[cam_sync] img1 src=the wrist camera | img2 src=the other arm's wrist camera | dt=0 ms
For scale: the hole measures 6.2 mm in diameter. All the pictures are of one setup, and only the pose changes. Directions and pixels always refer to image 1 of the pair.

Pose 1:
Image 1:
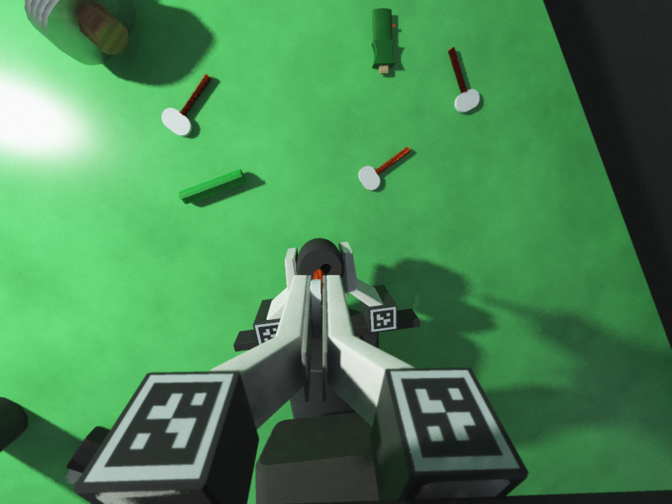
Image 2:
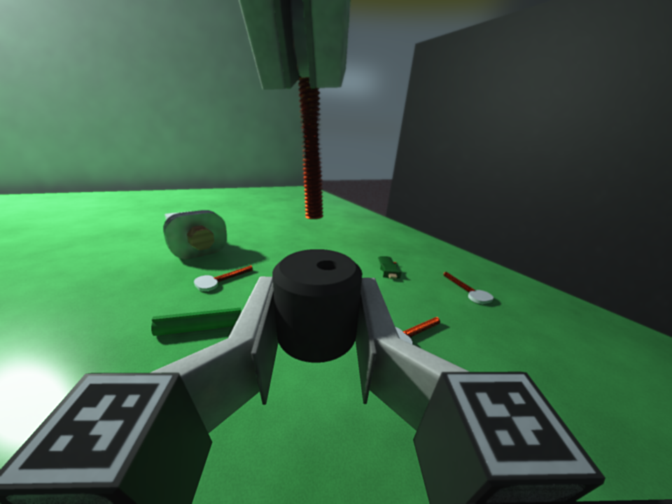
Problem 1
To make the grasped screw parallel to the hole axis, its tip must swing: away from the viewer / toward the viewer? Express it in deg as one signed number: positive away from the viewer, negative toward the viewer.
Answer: 0
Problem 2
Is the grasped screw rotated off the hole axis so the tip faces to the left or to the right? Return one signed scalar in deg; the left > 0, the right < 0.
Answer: -2

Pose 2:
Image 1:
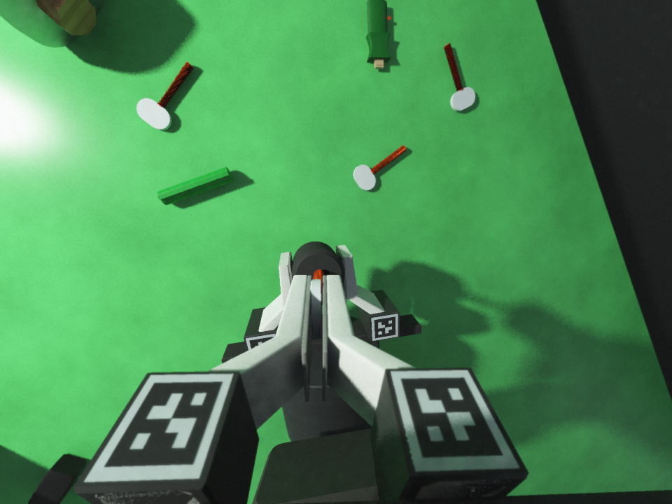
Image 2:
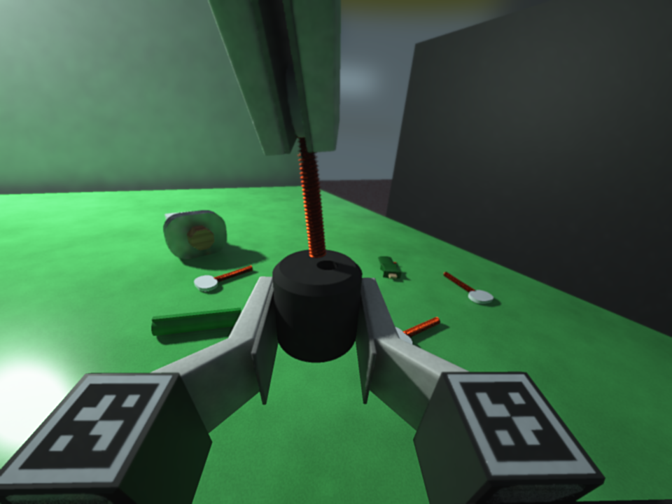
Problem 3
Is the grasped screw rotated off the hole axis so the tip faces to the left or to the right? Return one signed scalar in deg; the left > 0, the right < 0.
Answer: -6

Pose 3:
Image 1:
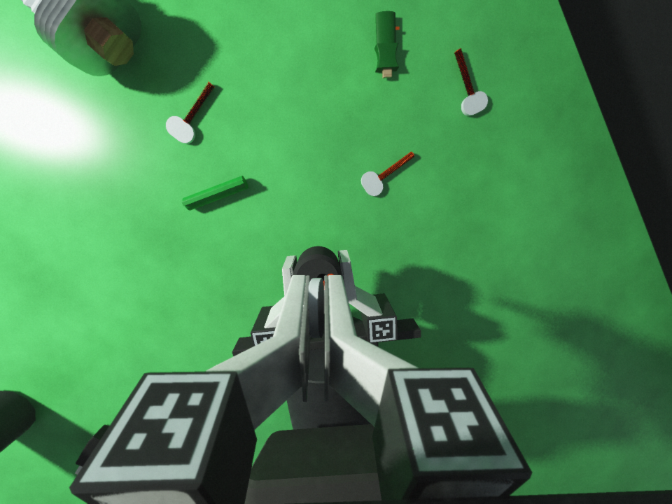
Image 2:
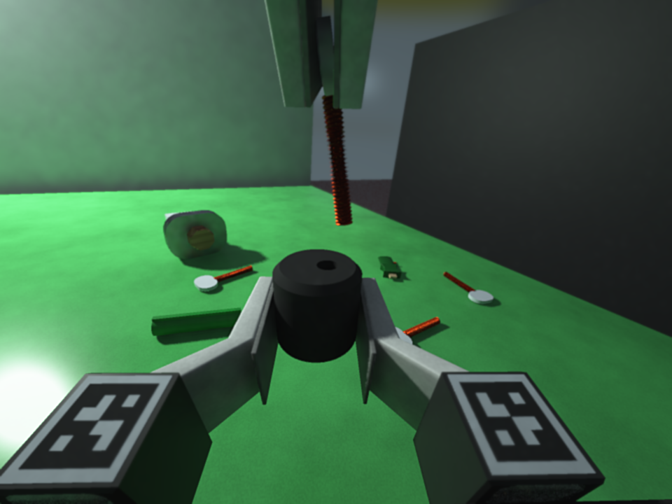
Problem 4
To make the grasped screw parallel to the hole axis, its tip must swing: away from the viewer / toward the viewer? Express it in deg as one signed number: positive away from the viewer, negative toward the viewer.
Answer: -4
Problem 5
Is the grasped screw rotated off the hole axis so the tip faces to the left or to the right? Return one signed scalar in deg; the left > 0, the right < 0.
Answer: -9

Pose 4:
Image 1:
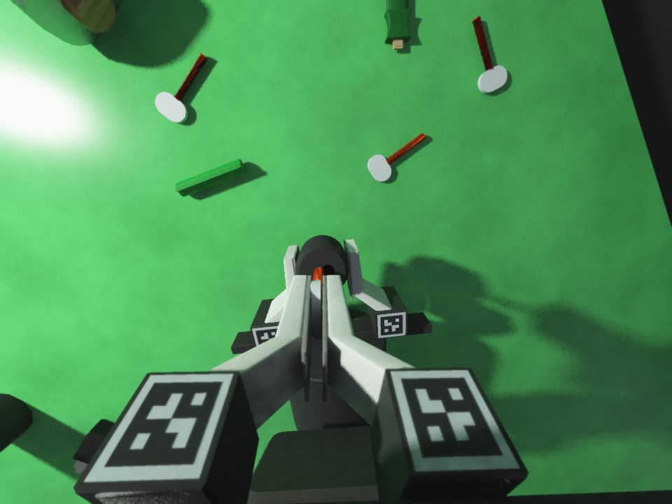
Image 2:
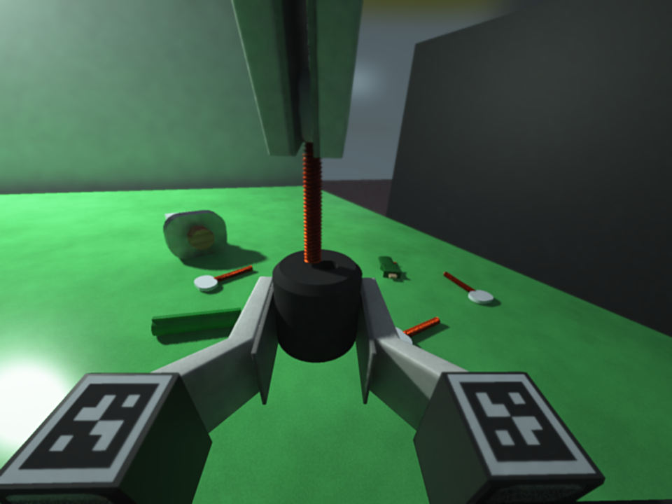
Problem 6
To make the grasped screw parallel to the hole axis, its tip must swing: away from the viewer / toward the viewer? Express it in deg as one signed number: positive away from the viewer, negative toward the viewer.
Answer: 0
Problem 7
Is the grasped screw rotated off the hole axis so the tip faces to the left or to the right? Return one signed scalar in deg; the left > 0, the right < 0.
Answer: 0

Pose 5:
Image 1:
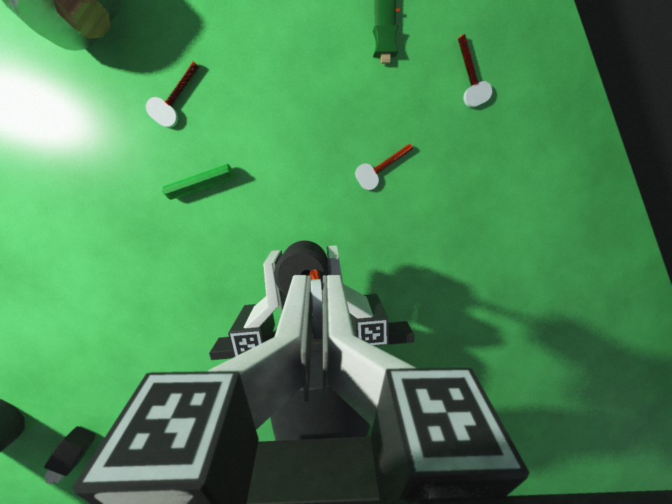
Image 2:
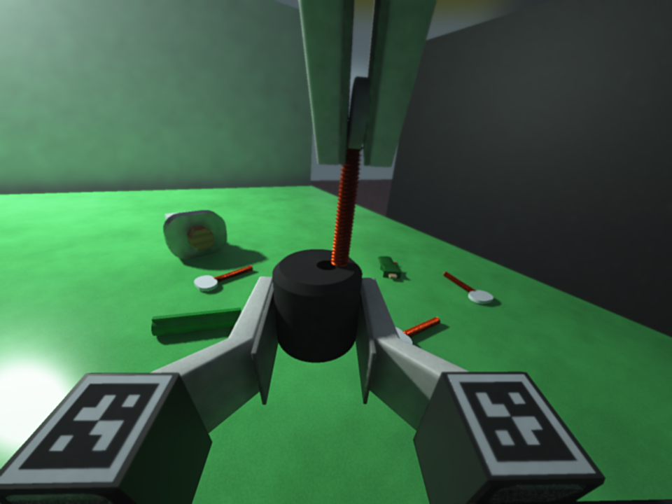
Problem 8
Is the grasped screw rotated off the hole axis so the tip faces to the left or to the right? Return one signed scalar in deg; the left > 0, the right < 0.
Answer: +3

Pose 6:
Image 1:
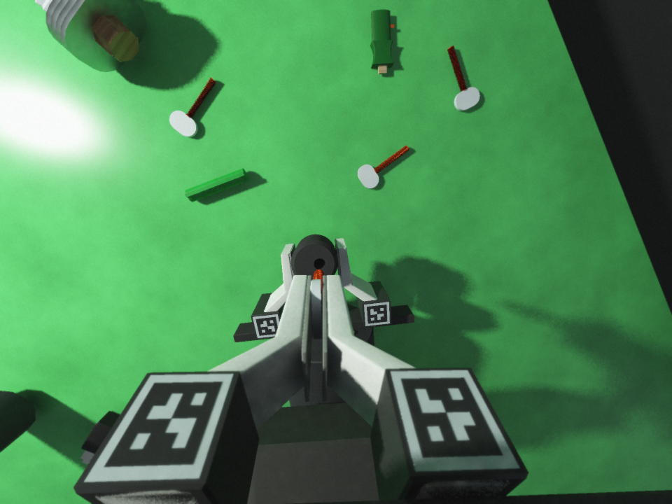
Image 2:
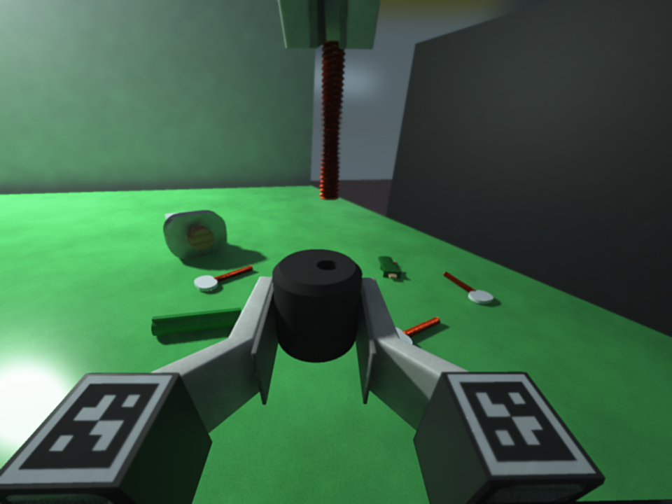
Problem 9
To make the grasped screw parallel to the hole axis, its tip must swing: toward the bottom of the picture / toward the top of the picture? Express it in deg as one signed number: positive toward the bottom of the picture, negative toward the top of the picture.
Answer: 0
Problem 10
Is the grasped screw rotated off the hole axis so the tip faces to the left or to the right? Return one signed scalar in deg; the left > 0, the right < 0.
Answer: 0
